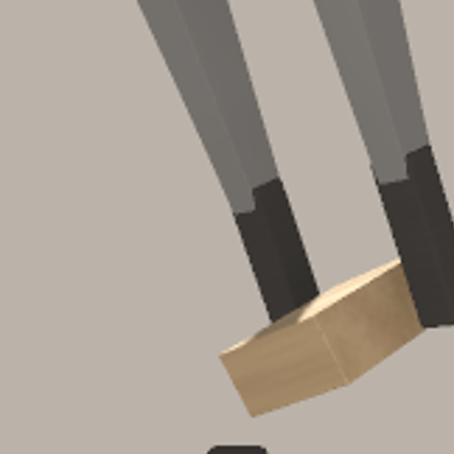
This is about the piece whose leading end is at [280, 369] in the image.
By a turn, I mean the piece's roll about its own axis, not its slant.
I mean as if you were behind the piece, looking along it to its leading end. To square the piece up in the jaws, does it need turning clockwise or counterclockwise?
Counterclockwise
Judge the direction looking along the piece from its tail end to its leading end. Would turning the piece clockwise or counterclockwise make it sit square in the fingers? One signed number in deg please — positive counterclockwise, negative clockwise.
11.8
